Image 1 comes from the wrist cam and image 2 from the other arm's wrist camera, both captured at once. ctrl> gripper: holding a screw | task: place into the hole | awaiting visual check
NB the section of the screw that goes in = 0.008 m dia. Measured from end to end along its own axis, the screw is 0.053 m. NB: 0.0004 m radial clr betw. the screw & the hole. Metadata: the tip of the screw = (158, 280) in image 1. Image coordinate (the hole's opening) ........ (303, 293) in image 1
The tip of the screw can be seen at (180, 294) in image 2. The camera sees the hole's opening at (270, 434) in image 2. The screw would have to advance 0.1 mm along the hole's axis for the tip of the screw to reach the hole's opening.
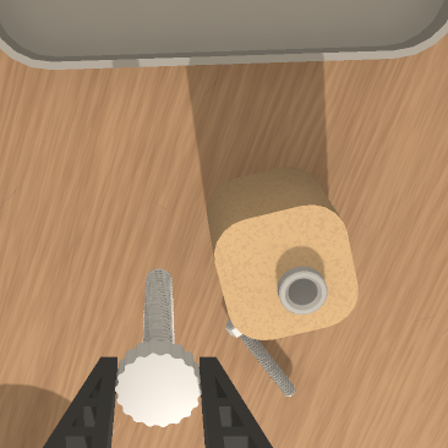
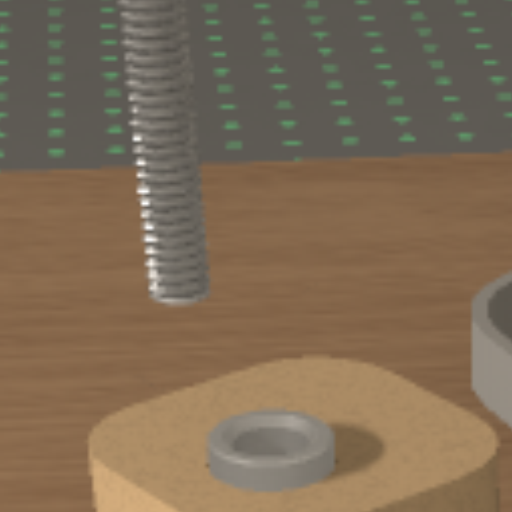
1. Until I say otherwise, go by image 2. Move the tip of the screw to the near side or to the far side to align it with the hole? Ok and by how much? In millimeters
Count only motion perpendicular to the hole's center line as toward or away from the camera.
near side, 42 mm
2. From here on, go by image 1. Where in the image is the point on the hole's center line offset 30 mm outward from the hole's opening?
(326, 350)
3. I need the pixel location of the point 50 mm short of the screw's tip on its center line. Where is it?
(158, 383)
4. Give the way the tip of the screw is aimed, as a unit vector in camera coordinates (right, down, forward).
[0.00, -0.29, 0.96]
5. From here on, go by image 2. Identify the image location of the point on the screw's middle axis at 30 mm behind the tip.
(157, 51)
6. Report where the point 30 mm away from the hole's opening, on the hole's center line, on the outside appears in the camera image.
(251, 173)
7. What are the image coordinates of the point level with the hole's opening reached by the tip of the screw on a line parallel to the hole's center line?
(180, 295)
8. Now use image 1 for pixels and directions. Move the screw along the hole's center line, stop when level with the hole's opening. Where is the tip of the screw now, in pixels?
(158, 279)
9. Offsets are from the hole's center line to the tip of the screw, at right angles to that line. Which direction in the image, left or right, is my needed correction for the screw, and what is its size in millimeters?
Right, 41 mm
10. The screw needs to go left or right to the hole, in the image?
Right
